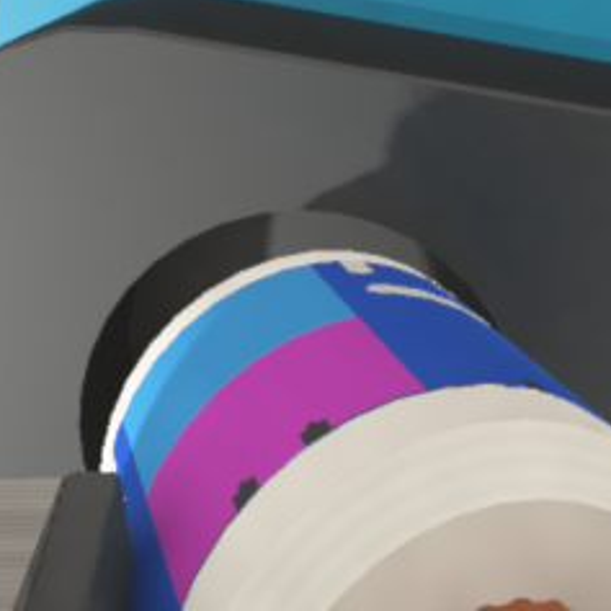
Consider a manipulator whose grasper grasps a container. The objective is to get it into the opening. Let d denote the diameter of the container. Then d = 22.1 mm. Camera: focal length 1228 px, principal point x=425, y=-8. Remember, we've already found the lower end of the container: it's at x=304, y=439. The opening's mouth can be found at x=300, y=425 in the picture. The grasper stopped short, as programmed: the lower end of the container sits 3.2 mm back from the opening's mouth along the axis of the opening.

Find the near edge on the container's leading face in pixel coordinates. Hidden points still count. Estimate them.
x=328, y=277
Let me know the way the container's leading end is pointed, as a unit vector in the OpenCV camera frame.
[-0.35, -0.08, 0.93]
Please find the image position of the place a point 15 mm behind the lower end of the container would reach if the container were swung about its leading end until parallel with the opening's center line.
x=274, y=605
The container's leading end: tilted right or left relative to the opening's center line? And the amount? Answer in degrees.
left, 19 degrees
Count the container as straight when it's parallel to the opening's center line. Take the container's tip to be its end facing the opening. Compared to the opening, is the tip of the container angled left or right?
Left.
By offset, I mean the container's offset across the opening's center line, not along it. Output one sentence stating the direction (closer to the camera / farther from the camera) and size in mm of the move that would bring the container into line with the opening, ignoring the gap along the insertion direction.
Move it 1 mm farther from the camera.
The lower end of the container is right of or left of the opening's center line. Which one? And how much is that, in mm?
0 mm
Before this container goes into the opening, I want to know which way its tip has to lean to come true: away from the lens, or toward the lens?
Toward the lens
